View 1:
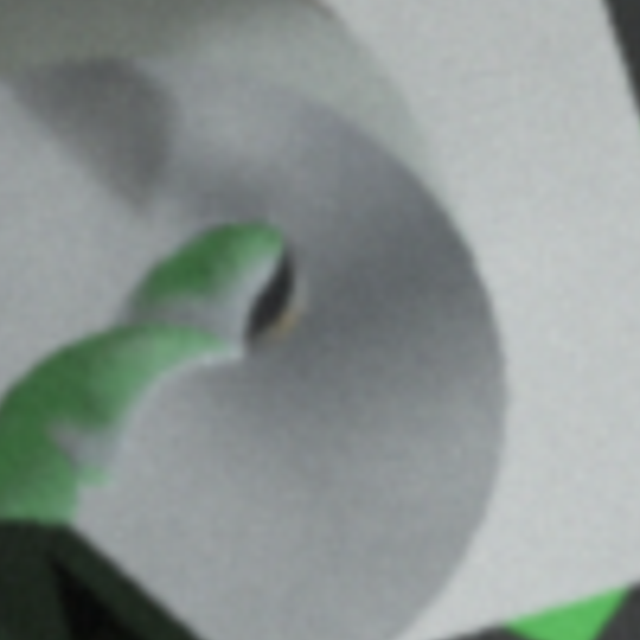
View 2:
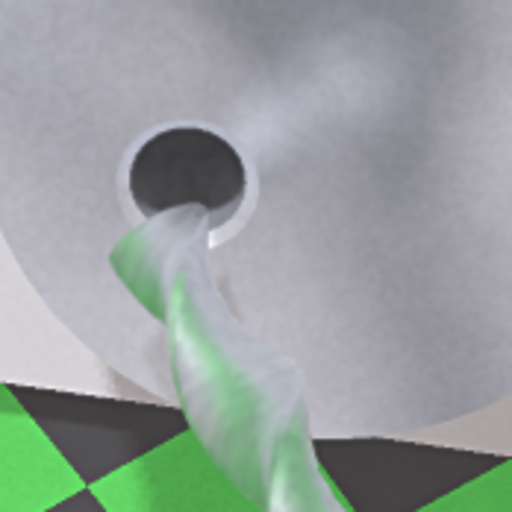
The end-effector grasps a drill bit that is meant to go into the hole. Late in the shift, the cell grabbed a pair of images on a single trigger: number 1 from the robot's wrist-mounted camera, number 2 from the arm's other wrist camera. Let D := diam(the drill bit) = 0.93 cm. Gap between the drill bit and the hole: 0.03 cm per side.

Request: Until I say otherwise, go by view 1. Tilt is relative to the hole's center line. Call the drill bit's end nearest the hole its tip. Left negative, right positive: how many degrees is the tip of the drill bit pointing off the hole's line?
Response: 21°
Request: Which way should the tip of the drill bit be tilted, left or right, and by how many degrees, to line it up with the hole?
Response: Left, 21 degrees
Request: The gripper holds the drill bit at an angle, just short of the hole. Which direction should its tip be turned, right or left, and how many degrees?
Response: Left, 21 degrees
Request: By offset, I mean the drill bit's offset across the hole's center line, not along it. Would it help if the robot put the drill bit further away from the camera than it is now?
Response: Yes
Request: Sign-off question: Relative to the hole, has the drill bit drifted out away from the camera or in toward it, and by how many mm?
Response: In toward the camera, 3.3 mm
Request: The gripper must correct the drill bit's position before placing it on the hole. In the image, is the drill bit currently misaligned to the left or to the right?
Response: To the right
